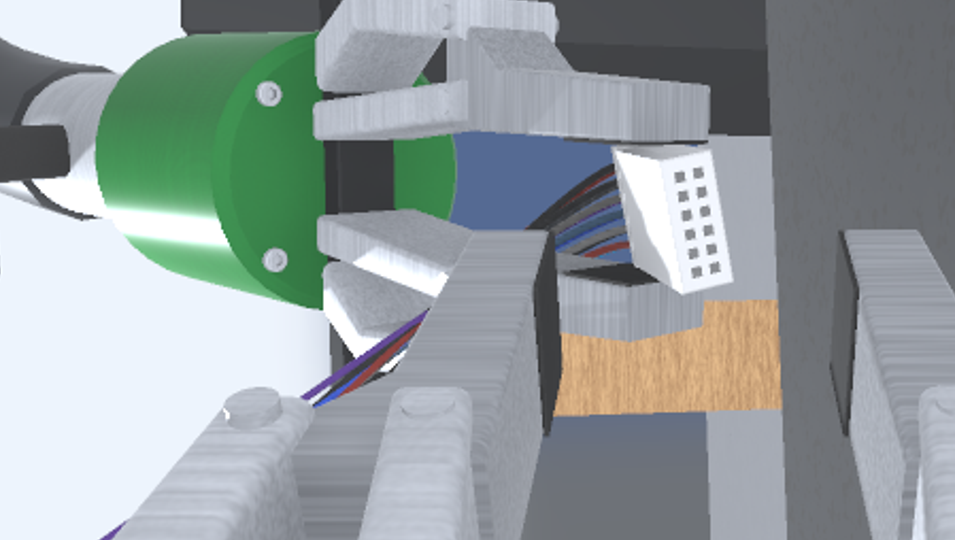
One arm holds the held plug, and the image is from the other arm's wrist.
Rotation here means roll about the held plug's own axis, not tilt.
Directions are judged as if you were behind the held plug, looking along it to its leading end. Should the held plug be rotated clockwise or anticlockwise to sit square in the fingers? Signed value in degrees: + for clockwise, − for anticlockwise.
-12

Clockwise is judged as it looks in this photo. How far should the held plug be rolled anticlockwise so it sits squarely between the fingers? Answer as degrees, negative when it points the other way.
-12

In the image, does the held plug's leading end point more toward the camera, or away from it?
Toward
